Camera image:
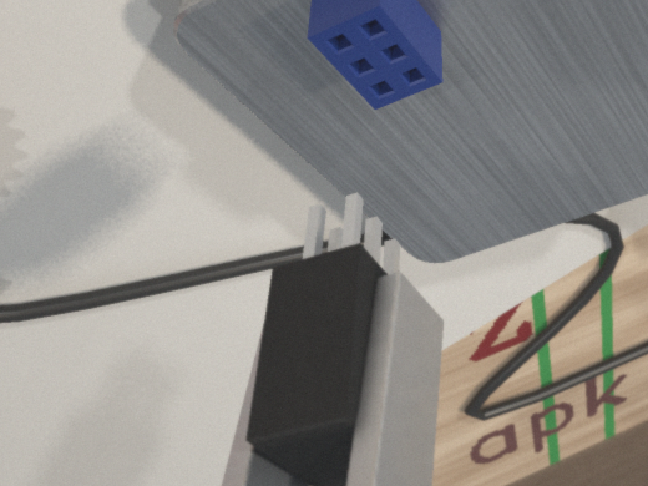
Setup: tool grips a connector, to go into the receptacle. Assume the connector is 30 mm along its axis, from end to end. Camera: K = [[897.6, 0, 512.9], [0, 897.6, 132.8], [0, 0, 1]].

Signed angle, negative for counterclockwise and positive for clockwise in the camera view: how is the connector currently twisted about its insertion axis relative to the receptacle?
5°

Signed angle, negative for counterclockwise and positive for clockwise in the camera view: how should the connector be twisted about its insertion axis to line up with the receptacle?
-5°

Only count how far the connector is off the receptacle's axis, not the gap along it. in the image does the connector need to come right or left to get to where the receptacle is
right

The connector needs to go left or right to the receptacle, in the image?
Right

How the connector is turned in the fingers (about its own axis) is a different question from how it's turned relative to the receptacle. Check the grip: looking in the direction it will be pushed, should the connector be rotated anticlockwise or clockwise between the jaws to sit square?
It should be rotated anticlockwise between the jaws.

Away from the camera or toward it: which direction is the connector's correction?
Toward the camera.

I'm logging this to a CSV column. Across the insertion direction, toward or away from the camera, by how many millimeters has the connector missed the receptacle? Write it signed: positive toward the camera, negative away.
-8.0

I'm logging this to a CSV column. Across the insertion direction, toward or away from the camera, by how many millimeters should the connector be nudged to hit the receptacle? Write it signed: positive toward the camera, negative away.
8.0

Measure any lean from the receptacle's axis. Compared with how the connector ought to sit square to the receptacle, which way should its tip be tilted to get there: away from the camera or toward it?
Toward it

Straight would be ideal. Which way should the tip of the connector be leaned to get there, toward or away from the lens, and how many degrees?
Toward the lens, 2°
